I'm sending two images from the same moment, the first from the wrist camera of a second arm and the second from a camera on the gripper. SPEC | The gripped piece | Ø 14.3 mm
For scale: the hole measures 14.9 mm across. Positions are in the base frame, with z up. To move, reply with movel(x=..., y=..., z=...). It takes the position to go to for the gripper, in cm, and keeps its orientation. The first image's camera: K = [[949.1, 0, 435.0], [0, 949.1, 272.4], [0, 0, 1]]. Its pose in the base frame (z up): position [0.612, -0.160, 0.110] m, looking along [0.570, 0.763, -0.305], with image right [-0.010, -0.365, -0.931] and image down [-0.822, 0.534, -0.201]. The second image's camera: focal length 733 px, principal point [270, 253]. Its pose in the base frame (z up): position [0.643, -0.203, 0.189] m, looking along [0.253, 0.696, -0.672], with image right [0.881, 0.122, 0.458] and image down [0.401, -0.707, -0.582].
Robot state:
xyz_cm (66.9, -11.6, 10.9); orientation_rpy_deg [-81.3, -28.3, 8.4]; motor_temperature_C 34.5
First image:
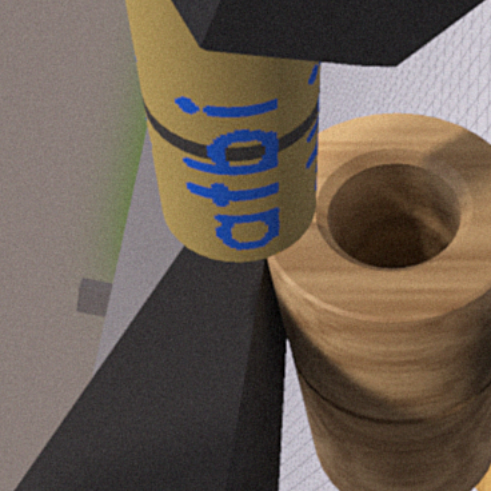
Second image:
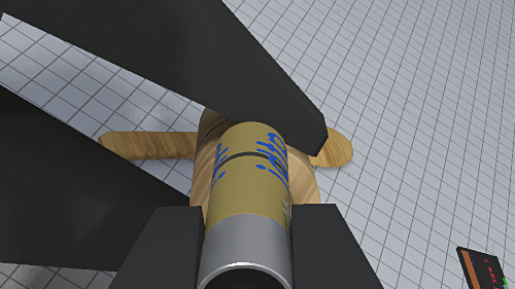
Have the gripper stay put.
movel(x=66.9, y=-11.6, z=10.9)
